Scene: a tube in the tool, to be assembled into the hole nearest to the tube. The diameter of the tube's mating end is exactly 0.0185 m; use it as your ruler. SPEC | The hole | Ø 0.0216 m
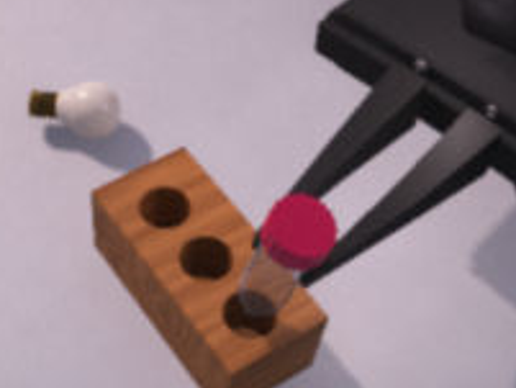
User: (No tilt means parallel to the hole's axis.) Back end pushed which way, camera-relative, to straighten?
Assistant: Away from the camera.

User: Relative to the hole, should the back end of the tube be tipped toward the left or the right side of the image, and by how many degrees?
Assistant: Toward the left side, 9 degrees

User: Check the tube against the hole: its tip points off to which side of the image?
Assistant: Left
